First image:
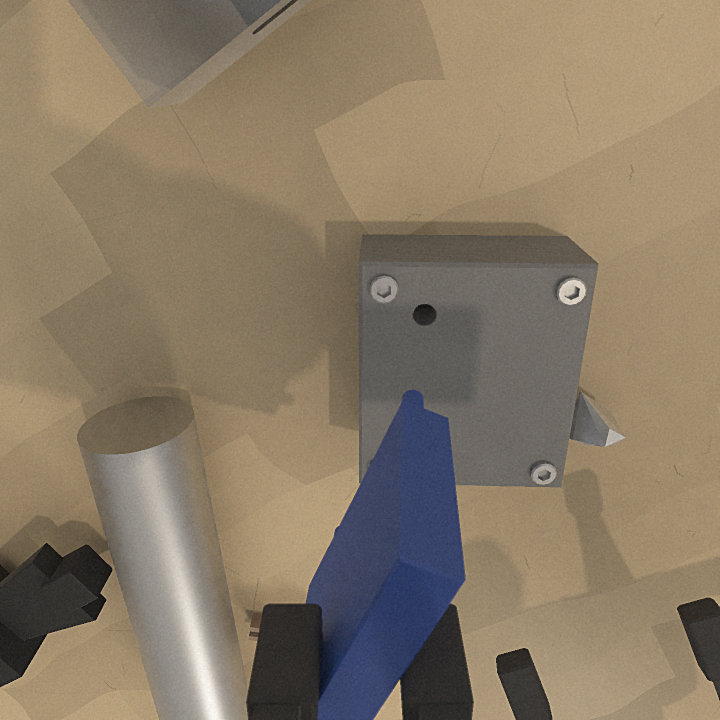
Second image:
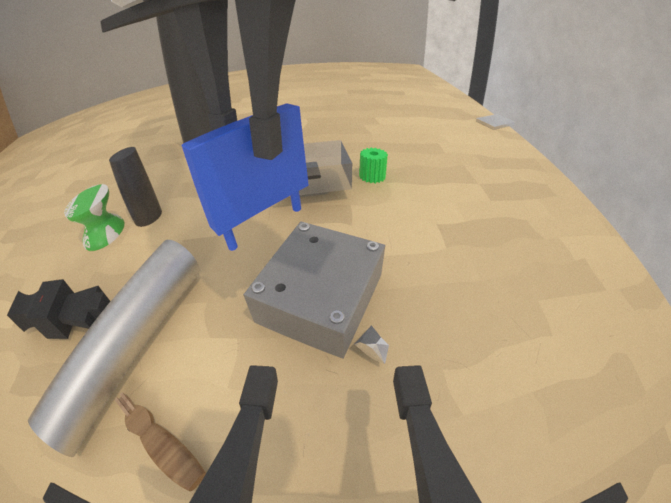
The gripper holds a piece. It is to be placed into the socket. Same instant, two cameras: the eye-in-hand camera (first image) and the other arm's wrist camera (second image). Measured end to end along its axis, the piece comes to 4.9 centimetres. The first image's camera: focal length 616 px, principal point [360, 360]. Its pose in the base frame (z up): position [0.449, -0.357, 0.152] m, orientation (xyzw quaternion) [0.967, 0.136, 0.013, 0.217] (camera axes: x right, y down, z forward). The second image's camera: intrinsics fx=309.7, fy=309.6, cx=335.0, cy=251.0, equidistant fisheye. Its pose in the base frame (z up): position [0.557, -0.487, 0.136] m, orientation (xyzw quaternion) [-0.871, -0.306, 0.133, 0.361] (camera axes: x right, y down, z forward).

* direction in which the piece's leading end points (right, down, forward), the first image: [0.07, -0.42, 0.90]
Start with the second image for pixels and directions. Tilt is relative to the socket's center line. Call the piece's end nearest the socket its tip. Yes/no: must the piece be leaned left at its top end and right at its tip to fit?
no
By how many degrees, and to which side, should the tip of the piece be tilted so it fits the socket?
1.9° to the left
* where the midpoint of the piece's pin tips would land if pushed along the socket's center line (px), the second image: [274, 264]
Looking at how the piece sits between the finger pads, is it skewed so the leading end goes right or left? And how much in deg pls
right, 4.3°
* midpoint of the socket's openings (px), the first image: [421, 386]
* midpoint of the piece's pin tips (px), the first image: [376, 468]
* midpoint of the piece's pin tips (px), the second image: [266, 228]
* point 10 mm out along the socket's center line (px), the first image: [423, 408]
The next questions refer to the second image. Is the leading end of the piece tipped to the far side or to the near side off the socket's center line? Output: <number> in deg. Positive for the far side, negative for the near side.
-1.4
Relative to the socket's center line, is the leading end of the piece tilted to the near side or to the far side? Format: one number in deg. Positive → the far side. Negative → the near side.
-1.4
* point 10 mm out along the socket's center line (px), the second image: [296, 247]
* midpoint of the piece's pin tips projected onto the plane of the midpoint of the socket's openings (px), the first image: [377, 409]
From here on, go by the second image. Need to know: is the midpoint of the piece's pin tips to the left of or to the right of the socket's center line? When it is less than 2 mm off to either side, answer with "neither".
left
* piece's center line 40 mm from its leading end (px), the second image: [247, 145]
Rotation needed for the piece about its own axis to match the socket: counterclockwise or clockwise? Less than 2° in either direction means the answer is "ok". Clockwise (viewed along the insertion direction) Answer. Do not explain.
counterclockwise
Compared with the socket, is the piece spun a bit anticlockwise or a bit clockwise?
clockwise
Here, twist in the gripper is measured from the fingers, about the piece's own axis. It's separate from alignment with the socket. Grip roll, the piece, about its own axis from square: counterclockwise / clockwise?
clockwise
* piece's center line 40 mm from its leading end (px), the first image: [362, 631]
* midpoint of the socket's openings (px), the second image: [298, 261]
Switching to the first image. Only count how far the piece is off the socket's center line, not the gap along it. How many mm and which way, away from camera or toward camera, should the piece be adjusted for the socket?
5.6 mm toward the camera.
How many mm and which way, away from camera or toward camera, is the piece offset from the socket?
5.6 mm away from the camera.
